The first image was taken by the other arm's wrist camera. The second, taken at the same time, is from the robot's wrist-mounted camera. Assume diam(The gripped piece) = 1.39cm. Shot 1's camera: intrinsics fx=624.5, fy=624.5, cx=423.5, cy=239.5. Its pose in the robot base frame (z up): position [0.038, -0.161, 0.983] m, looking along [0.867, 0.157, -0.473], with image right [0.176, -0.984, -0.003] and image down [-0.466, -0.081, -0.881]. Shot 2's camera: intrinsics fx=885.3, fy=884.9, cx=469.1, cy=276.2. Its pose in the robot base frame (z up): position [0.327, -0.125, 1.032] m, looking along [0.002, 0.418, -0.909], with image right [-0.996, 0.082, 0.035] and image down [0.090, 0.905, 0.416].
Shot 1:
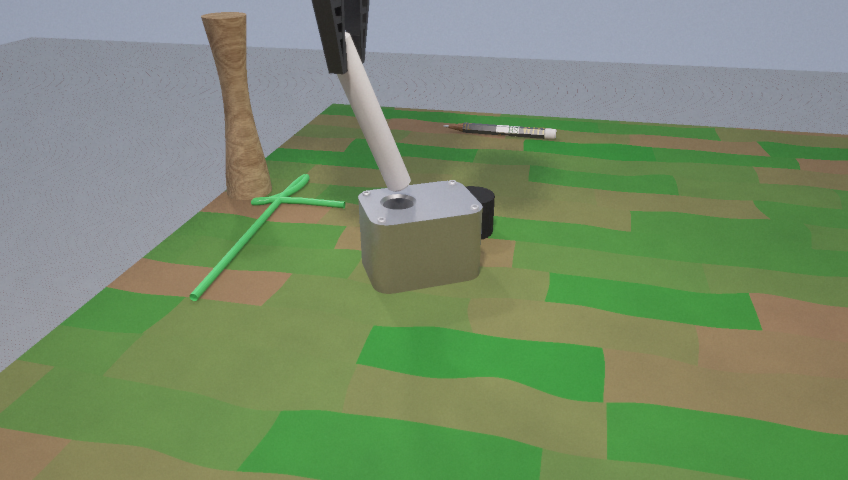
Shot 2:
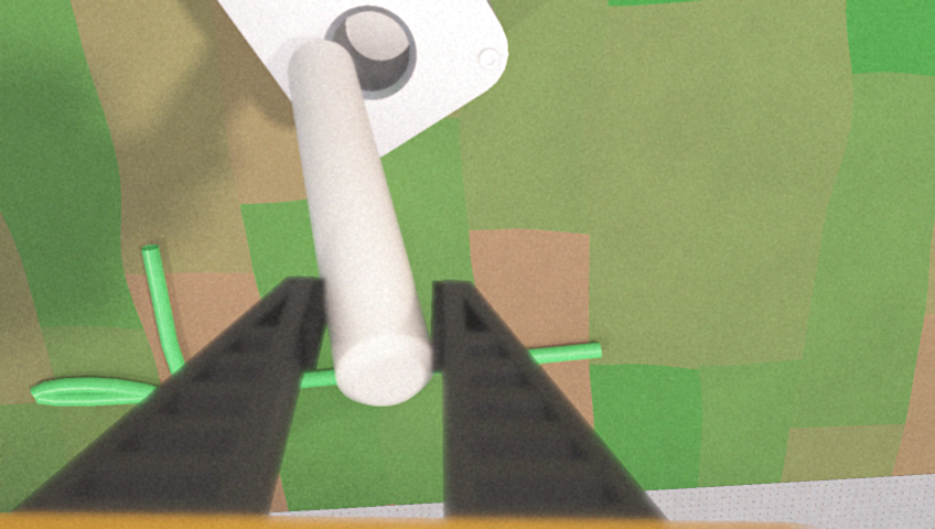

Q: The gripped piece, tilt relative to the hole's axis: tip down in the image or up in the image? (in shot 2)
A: Up
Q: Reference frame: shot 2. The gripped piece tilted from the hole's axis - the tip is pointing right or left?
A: Left
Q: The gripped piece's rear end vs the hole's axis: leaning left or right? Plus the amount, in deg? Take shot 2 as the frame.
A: Right, 11.2°
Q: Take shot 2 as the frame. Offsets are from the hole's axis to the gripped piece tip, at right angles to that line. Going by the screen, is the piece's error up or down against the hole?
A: The error is down on the screen.
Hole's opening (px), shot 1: (398, 201)
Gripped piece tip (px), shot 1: (400, 186)
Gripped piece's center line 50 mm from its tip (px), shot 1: (366, 107)
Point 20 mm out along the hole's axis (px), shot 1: (397, 167)
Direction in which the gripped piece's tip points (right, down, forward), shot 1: [0.33, 0.77, 0.54]
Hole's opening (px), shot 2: (370, 53)
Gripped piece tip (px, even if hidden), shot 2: (320, 66)
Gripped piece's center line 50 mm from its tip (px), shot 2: (351, 208)
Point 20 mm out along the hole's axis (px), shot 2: (363, 72)
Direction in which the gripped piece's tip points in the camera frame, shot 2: [-0.23, -0.65, 0.72]
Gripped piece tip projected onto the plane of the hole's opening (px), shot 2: (322, 62)
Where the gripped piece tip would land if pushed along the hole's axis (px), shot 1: (400, 194)
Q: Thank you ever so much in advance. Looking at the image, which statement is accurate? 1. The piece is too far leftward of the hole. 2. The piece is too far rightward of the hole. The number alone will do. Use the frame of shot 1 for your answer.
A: 2
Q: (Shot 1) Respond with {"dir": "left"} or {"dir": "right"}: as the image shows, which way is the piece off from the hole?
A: {"dir": "right"}
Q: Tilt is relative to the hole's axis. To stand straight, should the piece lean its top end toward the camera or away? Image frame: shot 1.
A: away
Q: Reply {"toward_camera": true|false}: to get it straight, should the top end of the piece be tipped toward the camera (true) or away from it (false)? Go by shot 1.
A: {"toward_camera": false}
